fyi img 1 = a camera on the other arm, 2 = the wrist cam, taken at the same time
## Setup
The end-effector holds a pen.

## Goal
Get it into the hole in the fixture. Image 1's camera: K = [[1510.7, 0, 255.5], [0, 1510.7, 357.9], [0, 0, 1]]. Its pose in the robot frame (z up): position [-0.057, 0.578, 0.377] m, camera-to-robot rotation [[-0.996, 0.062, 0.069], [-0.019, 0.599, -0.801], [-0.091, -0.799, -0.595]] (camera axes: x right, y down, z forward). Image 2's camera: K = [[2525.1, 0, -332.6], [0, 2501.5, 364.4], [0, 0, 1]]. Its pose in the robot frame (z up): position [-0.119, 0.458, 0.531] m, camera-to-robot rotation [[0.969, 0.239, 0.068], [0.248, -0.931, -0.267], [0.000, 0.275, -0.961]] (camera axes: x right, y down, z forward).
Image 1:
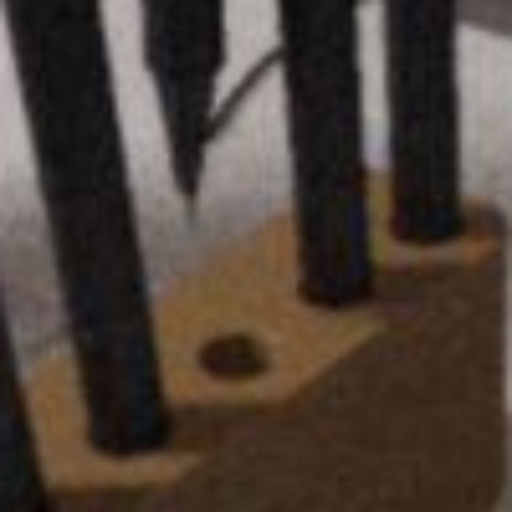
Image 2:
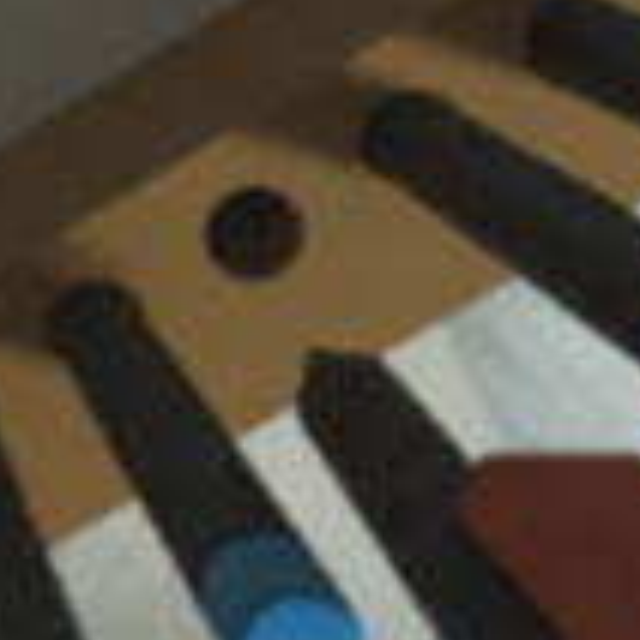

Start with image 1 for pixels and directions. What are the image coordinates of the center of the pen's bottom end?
[189, 229]
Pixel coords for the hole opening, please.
[238, 354]
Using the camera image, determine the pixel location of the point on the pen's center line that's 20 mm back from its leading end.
[185, 98]
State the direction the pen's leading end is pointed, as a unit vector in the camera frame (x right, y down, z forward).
[0.00, 0.78, 0.62]
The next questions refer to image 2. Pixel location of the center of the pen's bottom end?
[309, 348]
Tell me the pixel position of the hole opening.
[252, 233]
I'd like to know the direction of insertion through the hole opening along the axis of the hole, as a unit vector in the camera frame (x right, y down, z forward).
[0.00, -0.28, 0.96]
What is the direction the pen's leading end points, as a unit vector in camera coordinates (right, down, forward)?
[0.08, -0.22, 0.97]
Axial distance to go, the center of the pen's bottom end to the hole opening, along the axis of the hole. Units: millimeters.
15.5 mm
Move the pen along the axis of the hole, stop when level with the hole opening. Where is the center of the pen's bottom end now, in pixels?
[275, 312]
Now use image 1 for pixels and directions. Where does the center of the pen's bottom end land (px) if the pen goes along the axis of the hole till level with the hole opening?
[202, 322]
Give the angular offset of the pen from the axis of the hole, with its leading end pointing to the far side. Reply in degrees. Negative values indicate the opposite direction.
2.2
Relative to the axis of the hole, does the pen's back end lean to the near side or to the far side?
Near side
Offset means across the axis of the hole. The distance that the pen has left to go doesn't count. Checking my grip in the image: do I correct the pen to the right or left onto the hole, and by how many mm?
Right, 4.4 mm
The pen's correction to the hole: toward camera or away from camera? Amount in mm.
Toward camera, 8.7 mm.
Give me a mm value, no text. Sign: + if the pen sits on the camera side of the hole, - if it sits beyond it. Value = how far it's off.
-8.7
